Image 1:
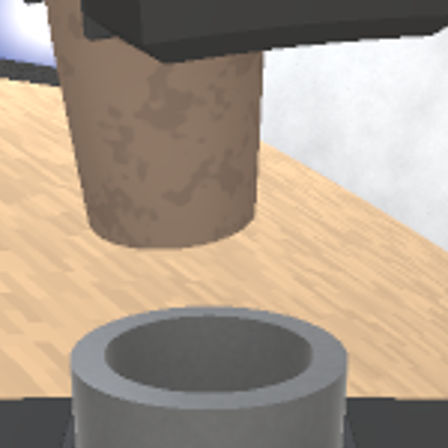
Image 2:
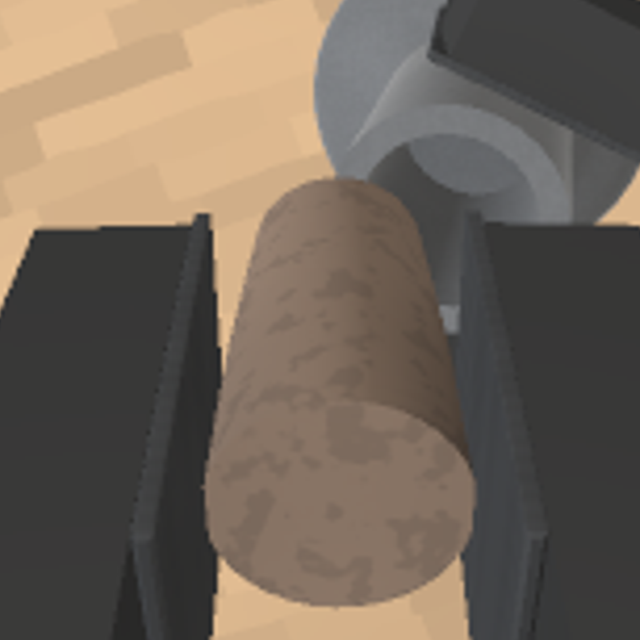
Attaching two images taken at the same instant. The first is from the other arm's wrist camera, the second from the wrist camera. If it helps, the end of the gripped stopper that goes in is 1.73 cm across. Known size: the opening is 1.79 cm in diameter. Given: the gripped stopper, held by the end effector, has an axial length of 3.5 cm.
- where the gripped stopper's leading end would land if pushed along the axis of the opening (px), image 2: (357, 213)

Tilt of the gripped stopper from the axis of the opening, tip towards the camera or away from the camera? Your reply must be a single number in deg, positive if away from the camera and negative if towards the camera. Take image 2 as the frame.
-3.7

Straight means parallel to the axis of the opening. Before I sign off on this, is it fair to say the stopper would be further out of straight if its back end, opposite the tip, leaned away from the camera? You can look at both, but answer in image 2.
Yes
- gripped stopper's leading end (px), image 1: (171, 211)

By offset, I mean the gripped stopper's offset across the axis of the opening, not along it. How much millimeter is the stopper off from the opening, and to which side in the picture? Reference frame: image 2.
8.5 mm to the left

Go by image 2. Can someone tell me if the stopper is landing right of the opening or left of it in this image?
It's landing left of it.
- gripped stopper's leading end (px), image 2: (338, 251)

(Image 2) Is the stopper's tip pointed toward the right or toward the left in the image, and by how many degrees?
Toward the left, 12.3°

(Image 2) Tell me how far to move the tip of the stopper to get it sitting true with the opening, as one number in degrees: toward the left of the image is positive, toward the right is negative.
-12.3°
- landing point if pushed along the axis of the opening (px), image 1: (173, 318)
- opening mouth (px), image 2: (447, 222)
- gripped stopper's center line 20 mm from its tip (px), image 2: (338, 380)
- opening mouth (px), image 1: (209, 350)
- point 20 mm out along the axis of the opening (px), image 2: (423, 306)

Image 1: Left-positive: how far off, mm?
3.1 mm

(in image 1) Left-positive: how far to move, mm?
-3.1 mm

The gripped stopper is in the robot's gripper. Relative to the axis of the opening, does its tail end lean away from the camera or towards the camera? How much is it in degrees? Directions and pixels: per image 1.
12.6° towards
